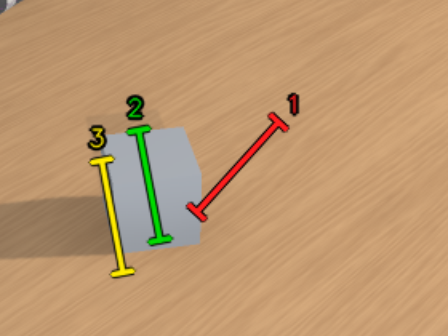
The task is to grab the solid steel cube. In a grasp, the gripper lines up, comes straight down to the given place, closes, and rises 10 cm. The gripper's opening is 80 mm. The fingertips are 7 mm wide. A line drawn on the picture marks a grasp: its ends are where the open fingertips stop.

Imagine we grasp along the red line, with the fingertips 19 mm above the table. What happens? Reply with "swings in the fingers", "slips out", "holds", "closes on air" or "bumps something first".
bumps something first
